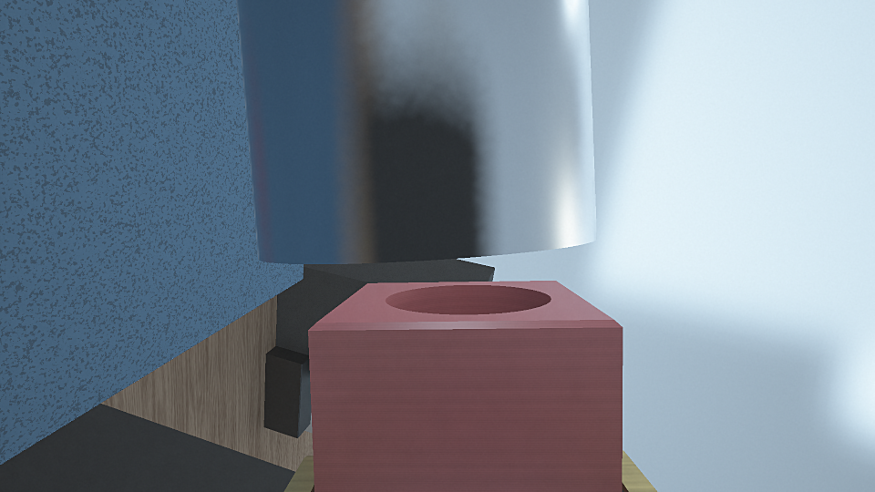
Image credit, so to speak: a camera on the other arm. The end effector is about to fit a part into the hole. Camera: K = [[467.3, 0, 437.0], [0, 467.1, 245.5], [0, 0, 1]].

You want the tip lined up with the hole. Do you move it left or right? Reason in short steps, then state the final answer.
Tip at (428,245), hole at (467,297)
Gap along the axis ≈ 10.0 mm
Pushed straight in, it lands at (431,375)
Its miss has a component of 33.6 px left
Scale that way ≈ 8.9 px/mm
Offset = 33.6 / 8.9 = 3.8 mm
Final answer: Right
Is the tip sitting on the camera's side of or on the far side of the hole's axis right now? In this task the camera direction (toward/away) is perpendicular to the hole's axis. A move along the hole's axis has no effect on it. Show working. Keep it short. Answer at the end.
Tip at (428,245), hole at (467,297)
Gap along the axis ≈ 10.0 mm
Pushed straight in, it lands at (431,375)
Its miss has a component of 70.1 px towards the camera
Scale that way ≈ 2.07 px/mm
Offset = 70.1 / 2.07 = 33.9 mm
Final answer: Camera's side
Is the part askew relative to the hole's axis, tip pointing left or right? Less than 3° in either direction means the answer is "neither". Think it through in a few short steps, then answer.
Tip at (428,245)
10 mm back along its center line: (420,110)
If it were straight, that would be at (425,109)
The difference has a component of 5.0 px left
At about 13.55 px/mm, that's 5.0 / 13.55 = 0.4 mm
Its tail end leans asin(0.4 / 10) = 2° that way, so its tip points right
Final answer: neither
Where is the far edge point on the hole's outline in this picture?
(465,285)
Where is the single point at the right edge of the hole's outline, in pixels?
(549,296)
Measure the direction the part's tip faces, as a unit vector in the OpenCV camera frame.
[0.06, 1.00, 0.07]
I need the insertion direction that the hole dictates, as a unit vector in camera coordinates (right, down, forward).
[0.02, 1.00, 0.07]
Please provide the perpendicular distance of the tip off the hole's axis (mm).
34.0 mm
